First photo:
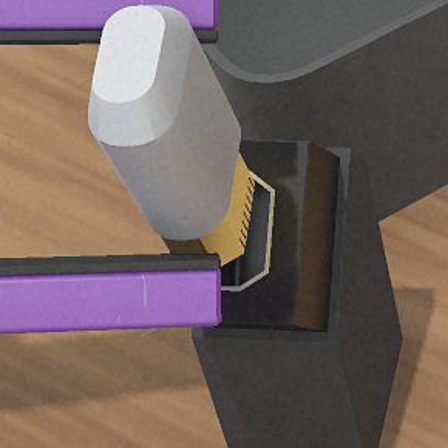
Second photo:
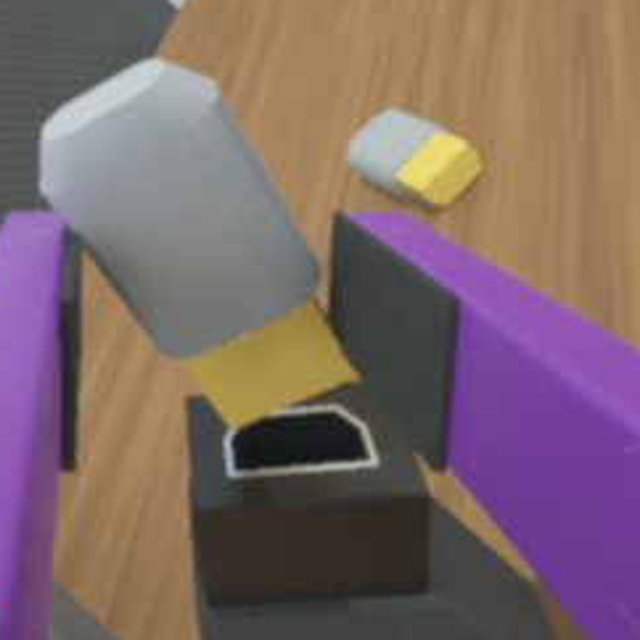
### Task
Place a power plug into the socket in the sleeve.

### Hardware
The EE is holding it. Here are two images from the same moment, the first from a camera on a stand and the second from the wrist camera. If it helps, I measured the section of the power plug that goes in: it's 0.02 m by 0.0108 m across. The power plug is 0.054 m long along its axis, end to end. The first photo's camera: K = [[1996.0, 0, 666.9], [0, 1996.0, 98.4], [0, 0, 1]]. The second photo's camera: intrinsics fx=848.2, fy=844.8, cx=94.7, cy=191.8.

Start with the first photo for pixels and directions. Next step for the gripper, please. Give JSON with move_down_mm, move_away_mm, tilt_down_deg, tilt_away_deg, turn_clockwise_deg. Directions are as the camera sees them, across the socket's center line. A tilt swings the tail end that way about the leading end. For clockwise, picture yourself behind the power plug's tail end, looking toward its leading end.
{"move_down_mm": 0.9, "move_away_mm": 0.2, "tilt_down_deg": 21, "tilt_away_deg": -8, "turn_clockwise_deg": 2}
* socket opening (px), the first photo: (237, 230)
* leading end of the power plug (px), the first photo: (219, 218)
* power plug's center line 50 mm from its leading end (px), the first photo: (135, 66)
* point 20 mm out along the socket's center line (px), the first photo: (203, 218)
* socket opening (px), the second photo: (296, 439)
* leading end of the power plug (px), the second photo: (286, 379)
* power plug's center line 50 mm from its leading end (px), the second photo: (116, 121)
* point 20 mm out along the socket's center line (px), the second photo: (289, 340)
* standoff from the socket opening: 12.1 mm
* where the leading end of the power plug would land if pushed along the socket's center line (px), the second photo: (290, 437)
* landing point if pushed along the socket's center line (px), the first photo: (239, 226)

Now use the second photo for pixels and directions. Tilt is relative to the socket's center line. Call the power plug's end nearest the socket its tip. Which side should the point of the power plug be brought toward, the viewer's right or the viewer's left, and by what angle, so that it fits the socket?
The viewer's left, 22°

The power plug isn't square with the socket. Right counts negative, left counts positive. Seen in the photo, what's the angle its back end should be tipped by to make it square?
-22°
